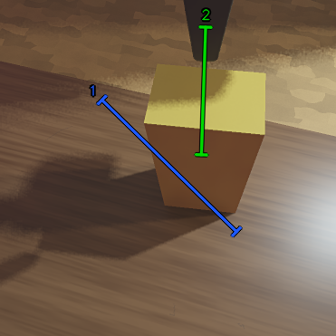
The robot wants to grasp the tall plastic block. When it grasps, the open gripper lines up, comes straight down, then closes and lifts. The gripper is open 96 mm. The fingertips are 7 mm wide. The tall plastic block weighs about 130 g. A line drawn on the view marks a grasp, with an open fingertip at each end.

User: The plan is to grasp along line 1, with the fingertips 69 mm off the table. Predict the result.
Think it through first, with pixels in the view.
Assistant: Open fingertips: (101, 100) and (236, 231)
Way in: clear.
The fingers overlap it by 28 mm from their tips.
They meet a corner or a slope.
That's too steep for friction to hold.
Answer: It slips out as the fingers close.
